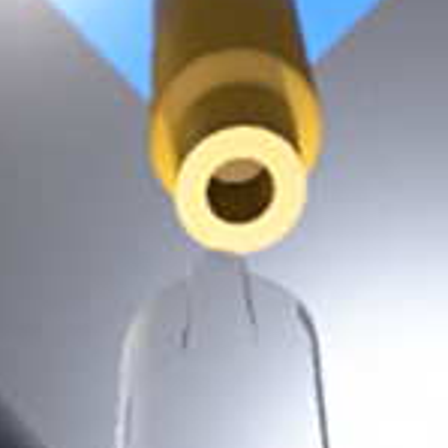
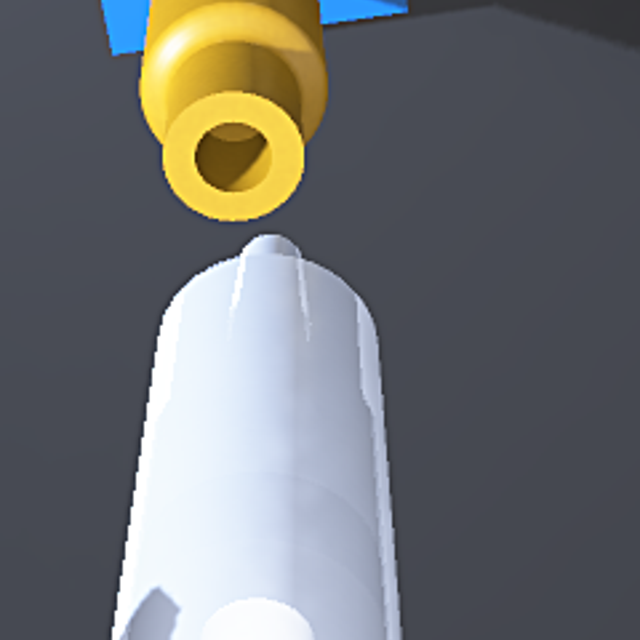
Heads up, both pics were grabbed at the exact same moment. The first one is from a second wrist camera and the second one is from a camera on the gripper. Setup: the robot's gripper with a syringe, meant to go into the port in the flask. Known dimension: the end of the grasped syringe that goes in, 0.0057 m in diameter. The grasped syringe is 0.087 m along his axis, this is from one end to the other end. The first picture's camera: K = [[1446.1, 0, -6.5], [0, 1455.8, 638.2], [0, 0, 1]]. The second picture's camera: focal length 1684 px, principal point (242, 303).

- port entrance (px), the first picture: (240, 191)
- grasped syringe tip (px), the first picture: (218, 272)
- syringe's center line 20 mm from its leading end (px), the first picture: (221, 407)
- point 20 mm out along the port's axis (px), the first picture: (249, 287)
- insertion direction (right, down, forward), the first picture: [0.09, -0.63, 0.77]
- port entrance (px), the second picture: (233, 157)
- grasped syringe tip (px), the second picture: (271, 262)
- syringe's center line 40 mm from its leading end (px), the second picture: (258, 599)
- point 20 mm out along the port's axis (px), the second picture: (232, 272)
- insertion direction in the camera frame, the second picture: [0.00, -0.50, 0.86]
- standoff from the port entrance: 20.6 mm
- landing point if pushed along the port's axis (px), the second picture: (267, 145)
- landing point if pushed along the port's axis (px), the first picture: (212, 174)

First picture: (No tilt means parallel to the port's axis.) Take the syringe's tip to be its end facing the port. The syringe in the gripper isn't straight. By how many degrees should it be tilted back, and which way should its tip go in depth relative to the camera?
3°, tip away from the camera

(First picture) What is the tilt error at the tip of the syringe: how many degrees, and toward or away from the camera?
3° toward the camera

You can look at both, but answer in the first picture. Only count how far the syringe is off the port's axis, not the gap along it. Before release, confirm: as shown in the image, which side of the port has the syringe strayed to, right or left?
Left

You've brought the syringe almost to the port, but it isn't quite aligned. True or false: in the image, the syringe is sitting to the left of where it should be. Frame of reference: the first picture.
True

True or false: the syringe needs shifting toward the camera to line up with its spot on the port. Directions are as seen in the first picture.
False

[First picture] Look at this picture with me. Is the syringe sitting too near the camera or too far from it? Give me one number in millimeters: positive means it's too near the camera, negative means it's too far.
+2.0 mm

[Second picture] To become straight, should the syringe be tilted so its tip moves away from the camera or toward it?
It should be tilted so its tip moves toward the camera.
